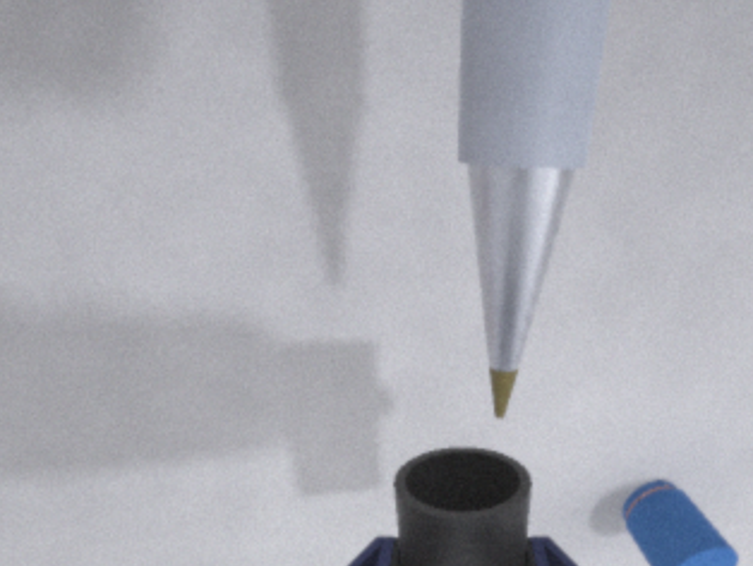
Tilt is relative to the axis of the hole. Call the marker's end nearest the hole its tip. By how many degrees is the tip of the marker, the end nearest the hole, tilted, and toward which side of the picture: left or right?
2° to the left
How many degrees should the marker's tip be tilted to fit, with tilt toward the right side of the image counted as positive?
2°
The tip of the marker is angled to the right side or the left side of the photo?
It is angled to the left side.
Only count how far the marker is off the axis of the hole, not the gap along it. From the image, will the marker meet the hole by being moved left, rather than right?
Yes
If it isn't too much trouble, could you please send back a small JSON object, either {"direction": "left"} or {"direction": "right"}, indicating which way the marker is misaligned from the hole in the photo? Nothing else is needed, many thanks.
{"direction": "right"}
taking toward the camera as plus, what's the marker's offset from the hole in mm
+2.3 mm
